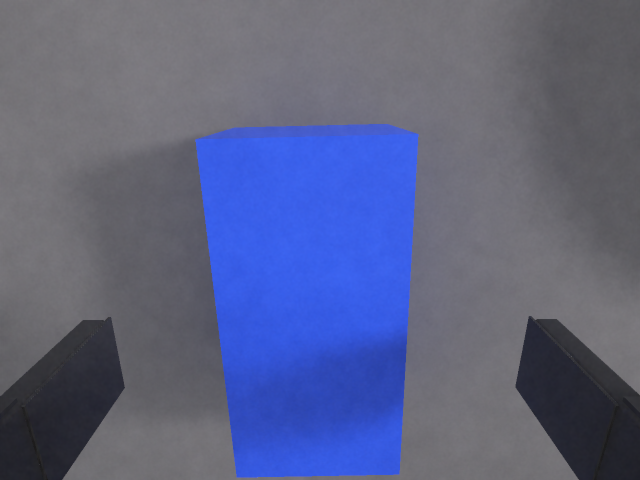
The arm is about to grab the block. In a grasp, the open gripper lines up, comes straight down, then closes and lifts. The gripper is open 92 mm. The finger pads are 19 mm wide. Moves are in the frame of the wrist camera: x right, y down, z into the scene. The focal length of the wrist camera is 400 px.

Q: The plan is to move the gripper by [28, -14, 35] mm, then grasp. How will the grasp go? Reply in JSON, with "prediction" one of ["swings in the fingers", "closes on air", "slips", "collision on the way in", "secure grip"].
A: {"prediction": "collision on the way in"}

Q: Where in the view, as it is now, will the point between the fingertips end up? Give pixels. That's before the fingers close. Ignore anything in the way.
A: [407, 277]

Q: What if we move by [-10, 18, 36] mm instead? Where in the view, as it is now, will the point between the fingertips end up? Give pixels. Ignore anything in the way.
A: [287, 378]

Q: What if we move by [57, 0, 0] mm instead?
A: [570, 353]

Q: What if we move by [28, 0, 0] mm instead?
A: [443, 353]
